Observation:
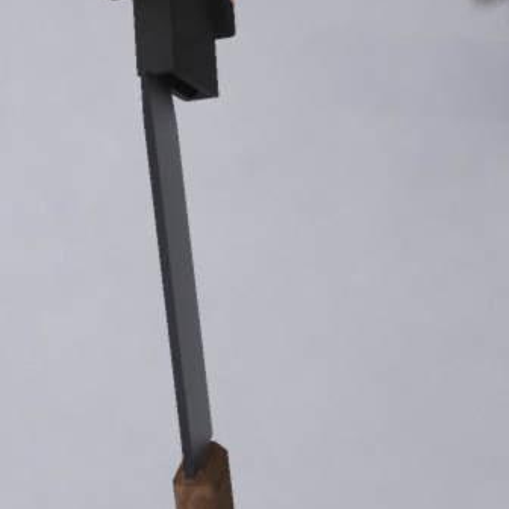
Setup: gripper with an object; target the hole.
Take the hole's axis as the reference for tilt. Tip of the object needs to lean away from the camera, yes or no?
Yes
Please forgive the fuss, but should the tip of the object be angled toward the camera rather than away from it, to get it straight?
No
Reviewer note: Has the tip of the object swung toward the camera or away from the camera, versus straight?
The tip has swung 5.5° toward the camera.
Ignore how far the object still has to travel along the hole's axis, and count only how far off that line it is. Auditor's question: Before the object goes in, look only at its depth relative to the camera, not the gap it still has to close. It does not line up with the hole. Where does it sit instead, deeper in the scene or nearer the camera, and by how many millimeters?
Nearer the camera, 14.4 mm
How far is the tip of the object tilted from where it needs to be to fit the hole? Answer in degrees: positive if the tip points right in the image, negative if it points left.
-3.1°
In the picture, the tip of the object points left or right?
left
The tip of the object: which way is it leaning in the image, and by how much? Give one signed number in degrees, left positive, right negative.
3.1°
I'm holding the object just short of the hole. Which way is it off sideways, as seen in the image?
Left.
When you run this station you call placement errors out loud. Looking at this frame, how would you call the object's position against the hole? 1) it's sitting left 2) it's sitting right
1
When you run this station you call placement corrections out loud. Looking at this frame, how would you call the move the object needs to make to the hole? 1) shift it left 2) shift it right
2
